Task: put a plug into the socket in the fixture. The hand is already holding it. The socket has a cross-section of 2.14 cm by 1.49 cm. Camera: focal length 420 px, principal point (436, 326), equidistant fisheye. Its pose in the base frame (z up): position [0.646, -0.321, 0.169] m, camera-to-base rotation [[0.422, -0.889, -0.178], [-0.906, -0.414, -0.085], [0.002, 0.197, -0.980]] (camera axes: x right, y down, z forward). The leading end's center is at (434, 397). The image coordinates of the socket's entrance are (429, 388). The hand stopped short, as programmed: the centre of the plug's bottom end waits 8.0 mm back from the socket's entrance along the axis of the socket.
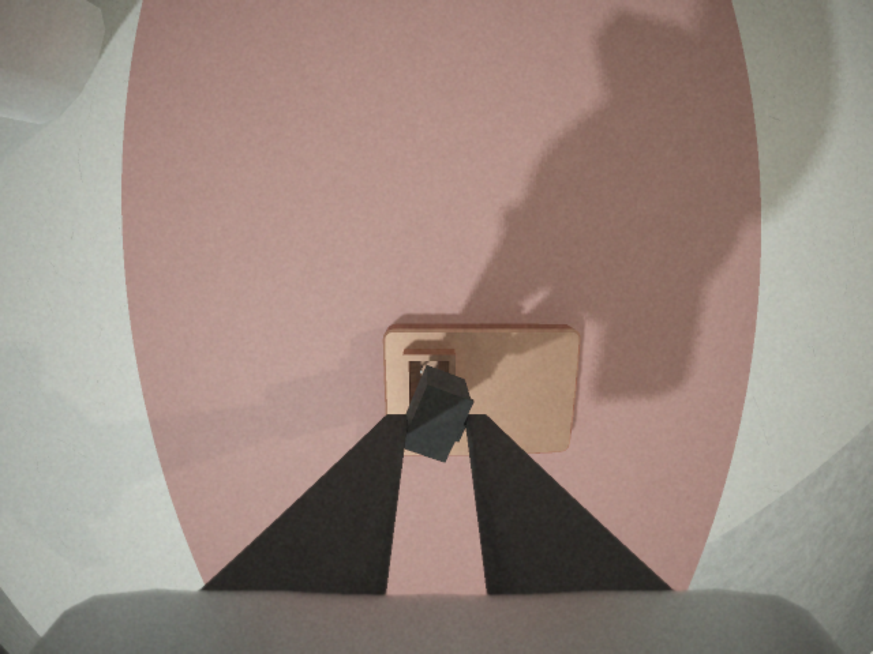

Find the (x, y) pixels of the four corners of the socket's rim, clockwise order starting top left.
(408, 361), (449, 361), (448, 414), (409, 414)
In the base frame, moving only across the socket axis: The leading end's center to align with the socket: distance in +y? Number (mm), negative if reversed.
2.0
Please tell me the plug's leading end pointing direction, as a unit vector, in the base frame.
[-0.01, 0.03, -1.00]
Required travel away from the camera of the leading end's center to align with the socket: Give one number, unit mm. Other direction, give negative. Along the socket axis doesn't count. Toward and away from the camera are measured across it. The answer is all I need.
-0.6
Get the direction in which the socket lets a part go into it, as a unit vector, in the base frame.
[0.00, 0.00, -1.00]
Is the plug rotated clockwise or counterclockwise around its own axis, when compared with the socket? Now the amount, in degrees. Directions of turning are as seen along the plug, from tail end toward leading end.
22 deg clockwise
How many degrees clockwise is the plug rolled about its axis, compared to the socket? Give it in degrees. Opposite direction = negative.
22
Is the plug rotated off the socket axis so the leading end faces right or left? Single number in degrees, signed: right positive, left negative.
-2
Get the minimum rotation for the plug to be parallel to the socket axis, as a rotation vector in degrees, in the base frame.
[-2, -1, 0]
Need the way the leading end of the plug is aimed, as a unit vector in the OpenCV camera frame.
[-0.03, -0.20, 0.98]
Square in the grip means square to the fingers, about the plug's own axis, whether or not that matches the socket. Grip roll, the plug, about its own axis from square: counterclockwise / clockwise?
clockwise
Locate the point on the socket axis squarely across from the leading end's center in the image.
(428, 396)
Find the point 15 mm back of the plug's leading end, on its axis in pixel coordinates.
(435, 414)
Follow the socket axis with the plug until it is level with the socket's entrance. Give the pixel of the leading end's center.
(434, 390)
